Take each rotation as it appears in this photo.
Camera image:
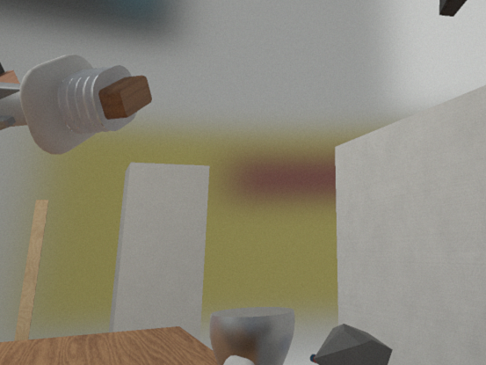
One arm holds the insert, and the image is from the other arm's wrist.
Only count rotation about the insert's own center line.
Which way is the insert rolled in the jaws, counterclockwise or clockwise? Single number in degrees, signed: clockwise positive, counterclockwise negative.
7
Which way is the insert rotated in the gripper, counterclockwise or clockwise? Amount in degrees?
Clockwise, 7°
